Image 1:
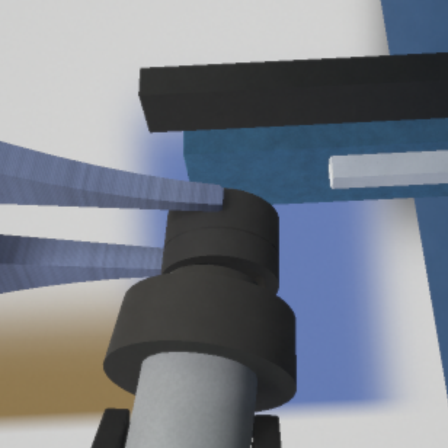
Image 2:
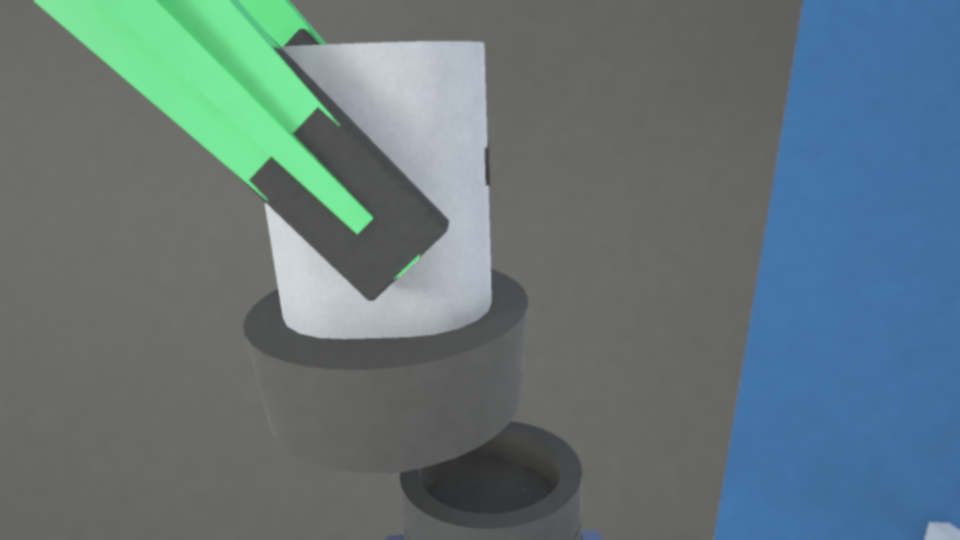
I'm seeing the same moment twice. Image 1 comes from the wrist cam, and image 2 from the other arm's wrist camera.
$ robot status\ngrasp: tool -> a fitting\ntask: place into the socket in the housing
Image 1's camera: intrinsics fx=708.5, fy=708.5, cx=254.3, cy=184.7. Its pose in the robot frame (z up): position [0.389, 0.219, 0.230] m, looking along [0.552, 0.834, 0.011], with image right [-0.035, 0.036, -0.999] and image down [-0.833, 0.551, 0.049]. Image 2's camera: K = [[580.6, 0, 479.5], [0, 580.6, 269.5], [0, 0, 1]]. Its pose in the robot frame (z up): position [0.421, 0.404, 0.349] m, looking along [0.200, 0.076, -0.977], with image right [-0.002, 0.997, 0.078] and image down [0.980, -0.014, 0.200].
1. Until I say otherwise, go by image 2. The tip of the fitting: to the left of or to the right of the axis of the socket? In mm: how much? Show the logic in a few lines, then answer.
Tip at (401, 427), socket at (490, 466)
Gap along the axis ≈ 9.9 mm
Pushed straight in, it lands at (405, 472)
Its miss has a component of 85.6 px to the left
Scale that way ≈ 5.04 px/mm
Offset = 85.6 / 5.04 = 17.0 mm
Answer: Left, 17.0 mm

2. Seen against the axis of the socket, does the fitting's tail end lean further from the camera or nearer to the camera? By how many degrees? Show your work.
If it were straight, the fitting would be seen about 60° from end-on
It's seen about 56° from end-on
Its tail end leans 60 - 56 = 4° nearer to the camera, so its tip points further from the camera
Answer: Nearer, 4°

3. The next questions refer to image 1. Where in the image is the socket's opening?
(219, 285)

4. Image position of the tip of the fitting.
(213, 288)

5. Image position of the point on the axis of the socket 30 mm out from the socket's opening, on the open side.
(213, 381)

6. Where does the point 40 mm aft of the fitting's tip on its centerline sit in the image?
(191, 435)

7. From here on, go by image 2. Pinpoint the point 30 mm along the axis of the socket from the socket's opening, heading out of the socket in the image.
(485, 325)

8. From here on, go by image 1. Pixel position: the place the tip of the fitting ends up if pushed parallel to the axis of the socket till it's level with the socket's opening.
(215, 257)

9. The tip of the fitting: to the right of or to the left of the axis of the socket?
Left

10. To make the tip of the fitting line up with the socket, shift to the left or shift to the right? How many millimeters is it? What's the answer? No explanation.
Right, 1.7 mm
